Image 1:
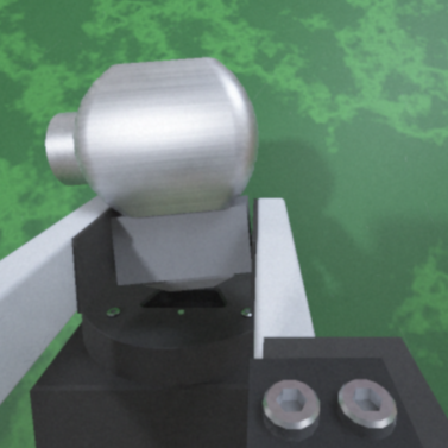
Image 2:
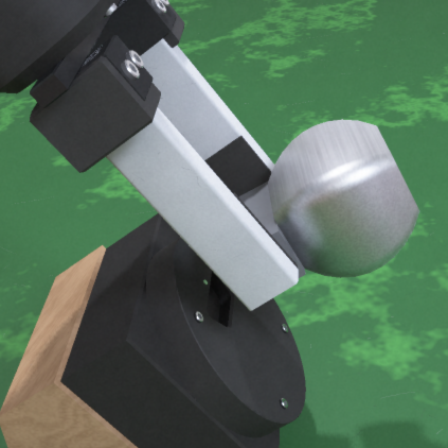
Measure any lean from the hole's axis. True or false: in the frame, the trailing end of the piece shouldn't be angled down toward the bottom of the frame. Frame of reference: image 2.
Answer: True
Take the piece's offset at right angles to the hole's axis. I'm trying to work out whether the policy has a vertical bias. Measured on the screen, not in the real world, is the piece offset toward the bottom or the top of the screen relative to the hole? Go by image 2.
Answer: Top
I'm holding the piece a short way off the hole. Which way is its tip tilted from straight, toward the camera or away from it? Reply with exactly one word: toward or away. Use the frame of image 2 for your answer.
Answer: toward
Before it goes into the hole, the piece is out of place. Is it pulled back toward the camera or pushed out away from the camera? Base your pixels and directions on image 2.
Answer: Pulled back
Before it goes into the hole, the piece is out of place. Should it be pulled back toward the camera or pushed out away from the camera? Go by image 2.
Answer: Pushed out
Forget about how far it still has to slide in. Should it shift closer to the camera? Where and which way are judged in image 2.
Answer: No
